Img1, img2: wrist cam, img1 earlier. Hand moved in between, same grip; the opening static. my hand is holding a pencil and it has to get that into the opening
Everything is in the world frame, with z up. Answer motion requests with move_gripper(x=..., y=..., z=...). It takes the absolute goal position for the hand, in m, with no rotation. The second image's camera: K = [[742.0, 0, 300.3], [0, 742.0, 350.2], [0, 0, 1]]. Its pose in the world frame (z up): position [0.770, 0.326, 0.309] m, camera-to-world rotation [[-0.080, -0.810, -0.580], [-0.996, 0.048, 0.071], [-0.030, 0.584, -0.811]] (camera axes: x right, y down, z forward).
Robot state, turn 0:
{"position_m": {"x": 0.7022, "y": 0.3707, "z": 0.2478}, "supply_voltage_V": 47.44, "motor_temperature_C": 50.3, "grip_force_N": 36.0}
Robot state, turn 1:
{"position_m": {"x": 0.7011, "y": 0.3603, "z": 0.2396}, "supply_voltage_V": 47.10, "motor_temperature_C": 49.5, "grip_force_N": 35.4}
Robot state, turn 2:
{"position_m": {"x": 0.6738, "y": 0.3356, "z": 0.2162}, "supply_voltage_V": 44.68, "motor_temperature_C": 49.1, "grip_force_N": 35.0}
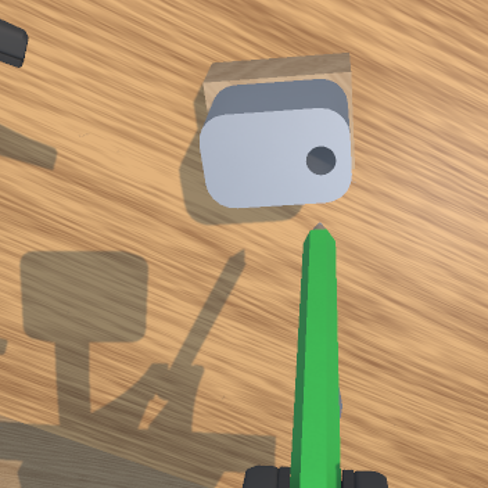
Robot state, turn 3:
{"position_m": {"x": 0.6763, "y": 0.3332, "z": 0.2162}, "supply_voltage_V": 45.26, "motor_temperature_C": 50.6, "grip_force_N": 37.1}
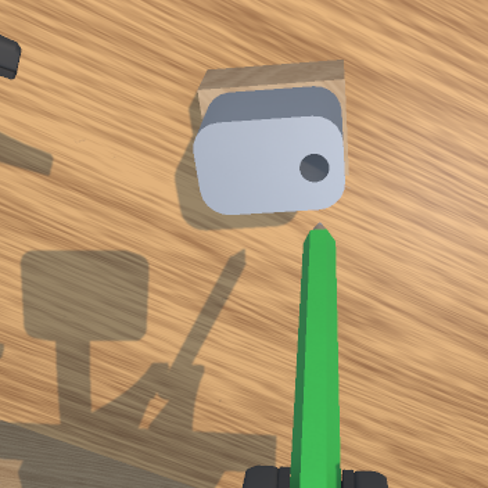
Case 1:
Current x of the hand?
0.6763 m
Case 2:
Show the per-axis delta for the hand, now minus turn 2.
{"x": 0.0025, "y": -0.0024, "z": 0.0000}
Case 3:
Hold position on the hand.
move_gripper(x=0.6763, y=0.3332, z=0.2162)
